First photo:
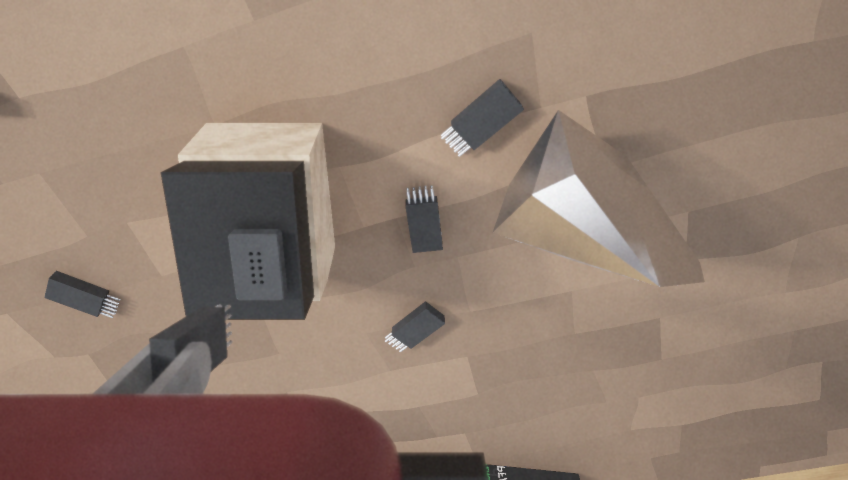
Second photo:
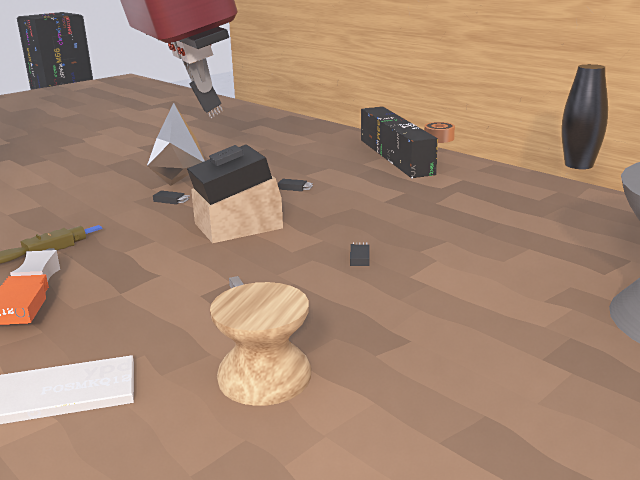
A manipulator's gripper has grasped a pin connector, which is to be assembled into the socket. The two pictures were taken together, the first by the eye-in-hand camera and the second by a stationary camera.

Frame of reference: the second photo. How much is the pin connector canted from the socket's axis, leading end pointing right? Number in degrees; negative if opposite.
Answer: 10

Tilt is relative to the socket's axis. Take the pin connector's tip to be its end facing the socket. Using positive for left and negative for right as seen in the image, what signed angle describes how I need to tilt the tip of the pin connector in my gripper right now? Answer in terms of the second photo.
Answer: 10°

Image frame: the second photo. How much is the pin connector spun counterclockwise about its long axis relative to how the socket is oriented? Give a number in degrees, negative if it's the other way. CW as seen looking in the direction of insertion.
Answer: 0

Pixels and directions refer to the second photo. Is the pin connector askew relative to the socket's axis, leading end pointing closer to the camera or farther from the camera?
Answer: farther

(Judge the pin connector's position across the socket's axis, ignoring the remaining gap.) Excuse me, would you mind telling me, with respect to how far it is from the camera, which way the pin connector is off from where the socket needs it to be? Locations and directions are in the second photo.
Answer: Too far from the camera

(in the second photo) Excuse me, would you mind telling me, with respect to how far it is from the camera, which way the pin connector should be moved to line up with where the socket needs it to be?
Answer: Nearer the camera
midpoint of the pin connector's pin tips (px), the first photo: [225, 324]
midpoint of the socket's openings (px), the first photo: [256, 268]
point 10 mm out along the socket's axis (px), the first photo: [247, 281]
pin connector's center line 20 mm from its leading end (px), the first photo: [189, 351]
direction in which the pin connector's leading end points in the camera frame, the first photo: [0.07, -0.17, 0.98]
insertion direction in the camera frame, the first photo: [0.00, -0.35, 0.94]
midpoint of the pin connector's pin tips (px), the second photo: [216, 114]
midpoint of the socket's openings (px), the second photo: [225, 152]
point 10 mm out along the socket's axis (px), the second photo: [221, 140]
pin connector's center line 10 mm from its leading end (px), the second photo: [210, 103]
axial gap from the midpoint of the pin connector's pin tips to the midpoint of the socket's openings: 31.5 mm
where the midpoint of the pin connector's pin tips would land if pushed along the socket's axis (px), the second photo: [228, 151]
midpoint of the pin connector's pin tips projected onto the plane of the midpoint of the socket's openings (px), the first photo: [258, 276]
